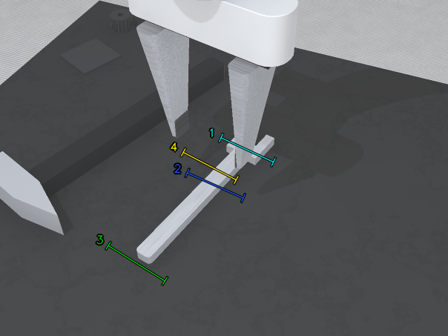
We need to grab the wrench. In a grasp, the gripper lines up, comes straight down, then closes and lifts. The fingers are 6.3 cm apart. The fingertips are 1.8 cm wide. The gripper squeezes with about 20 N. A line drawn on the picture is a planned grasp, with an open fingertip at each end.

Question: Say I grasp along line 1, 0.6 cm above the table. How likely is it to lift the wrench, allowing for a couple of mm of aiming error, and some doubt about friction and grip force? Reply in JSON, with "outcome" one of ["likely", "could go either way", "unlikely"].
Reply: {"outcome": "likely"}
